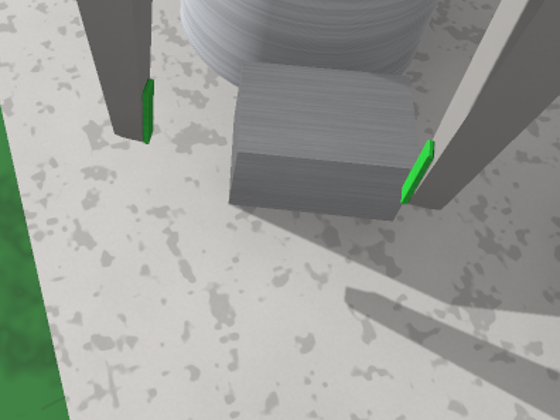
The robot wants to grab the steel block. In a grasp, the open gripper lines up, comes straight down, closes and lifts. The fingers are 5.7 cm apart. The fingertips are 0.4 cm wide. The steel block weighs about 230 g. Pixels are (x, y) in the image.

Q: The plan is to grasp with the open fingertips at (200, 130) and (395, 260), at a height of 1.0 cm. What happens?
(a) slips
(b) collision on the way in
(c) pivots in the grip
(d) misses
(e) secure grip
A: a
